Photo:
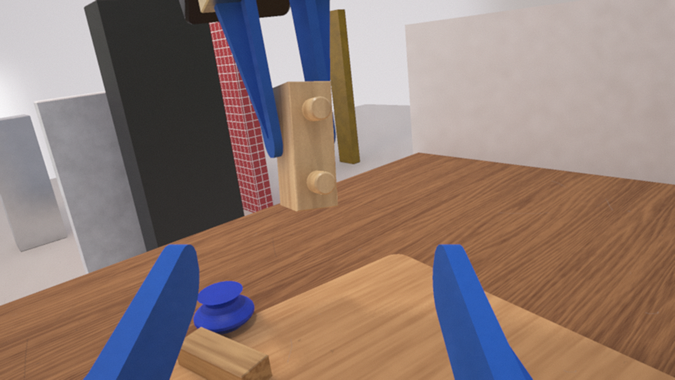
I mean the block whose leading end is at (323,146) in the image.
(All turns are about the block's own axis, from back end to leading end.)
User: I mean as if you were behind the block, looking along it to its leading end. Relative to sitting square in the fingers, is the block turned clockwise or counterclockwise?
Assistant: counterclockwise

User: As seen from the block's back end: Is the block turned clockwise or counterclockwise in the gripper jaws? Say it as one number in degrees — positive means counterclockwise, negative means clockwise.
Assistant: 7.4

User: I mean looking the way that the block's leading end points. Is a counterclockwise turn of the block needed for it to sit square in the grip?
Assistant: no

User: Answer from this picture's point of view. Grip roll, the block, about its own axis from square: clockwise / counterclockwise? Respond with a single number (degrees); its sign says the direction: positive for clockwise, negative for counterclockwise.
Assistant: 7.4
